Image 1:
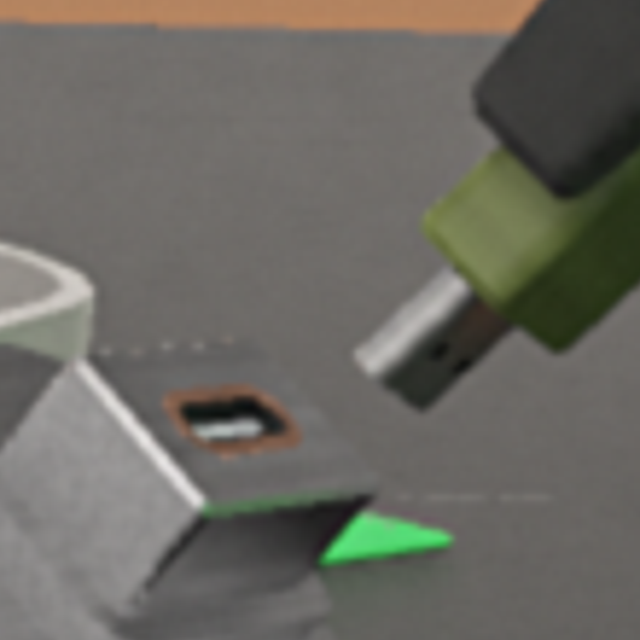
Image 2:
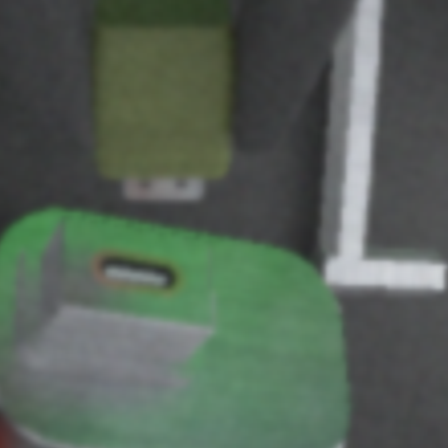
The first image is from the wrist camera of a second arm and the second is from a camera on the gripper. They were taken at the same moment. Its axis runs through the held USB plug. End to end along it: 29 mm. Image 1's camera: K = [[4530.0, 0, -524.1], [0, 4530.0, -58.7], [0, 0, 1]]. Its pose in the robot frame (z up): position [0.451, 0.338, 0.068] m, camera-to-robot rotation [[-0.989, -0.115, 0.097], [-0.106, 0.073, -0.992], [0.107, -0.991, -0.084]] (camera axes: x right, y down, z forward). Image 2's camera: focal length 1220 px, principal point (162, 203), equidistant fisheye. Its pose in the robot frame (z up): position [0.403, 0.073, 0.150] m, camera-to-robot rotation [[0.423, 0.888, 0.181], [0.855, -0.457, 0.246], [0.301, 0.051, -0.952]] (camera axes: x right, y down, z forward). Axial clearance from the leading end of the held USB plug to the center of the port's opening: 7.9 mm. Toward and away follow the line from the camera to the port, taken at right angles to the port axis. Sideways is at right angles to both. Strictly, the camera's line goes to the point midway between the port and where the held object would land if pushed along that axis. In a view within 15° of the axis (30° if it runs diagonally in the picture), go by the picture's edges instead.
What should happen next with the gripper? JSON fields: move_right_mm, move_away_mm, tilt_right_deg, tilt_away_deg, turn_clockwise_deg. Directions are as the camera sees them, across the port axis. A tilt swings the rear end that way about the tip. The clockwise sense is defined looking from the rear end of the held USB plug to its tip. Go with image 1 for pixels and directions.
{"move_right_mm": -5.0, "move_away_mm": 1.9, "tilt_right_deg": -8, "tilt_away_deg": -19, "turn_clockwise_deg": -1}
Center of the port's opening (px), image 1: (233, 419)
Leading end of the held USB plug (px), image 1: (387, 386)
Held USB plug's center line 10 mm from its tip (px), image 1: (531, 252)
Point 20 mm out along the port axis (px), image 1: (456, 142)
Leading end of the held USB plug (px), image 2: (162, 191)
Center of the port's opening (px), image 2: (138, 272)
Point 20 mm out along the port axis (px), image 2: (210, 173)
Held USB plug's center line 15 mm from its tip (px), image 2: (162, 103)
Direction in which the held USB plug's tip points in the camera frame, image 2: [0.00, 0.53, 0.85]
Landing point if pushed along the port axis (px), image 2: (137, 229)
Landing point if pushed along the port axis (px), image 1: (299, 493)
